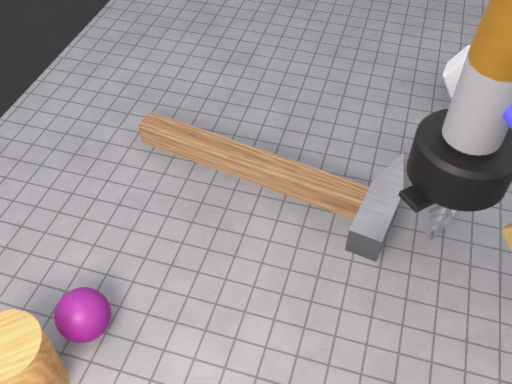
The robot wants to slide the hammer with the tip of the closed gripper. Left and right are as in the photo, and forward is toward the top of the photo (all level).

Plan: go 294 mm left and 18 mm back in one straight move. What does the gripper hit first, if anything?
The hammer
